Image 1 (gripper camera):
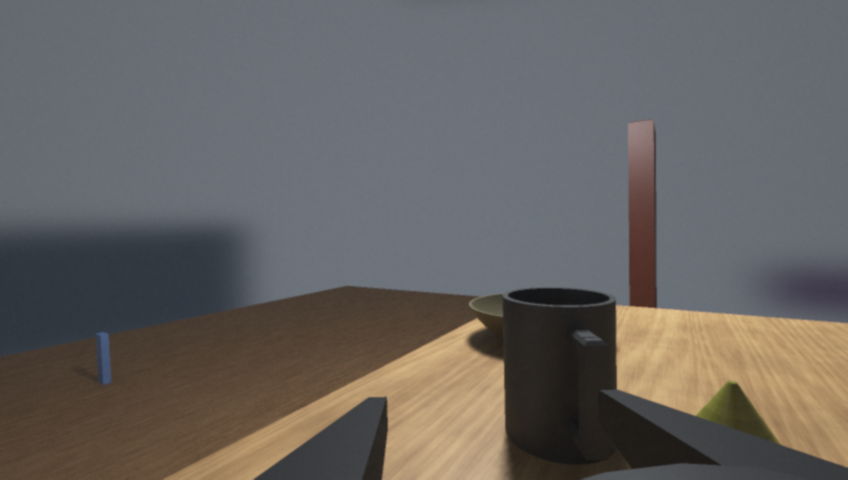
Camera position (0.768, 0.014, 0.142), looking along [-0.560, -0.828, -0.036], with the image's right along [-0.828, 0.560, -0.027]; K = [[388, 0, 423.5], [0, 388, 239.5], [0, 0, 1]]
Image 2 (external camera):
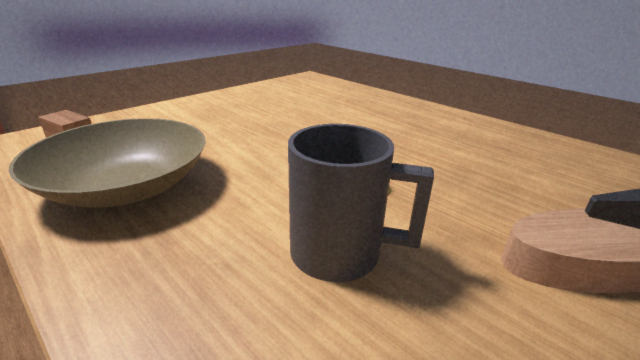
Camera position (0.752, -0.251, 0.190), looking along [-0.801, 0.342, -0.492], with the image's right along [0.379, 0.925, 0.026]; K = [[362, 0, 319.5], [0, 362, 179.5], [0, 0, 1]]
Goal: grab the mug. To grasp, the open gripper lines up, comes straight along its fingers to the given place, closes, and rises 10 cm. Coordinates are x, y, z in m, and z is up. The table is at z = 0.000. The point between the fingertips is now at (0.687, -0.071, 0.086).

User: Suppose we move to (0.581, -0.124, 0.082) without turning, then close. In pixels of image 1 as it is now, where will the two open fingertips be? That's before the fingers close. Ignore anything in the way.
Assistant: (507, 328) and (619, 324)

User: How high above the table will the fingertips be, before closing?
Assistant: 0.082 m

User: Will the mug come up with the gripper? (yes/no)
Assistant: yes

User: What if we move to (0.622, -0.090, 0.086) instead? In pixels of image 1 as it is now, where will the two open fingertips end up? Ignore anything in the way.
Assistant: (498, 352) and (644, 348)

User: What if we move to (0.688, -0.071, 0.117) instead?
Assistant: (381, 310) and (596, 304)

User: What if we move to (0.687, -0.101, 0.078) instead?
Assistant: (349, 402) and (523, 397)

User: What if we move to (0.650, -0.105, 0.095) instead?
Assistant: (423, 334) and (573, 329)

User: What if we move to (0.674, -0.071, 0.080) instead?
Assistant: (423, 417) and (621, 411)

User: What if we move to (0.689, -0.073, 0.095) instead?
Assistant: (377, 380) and (588, 373)
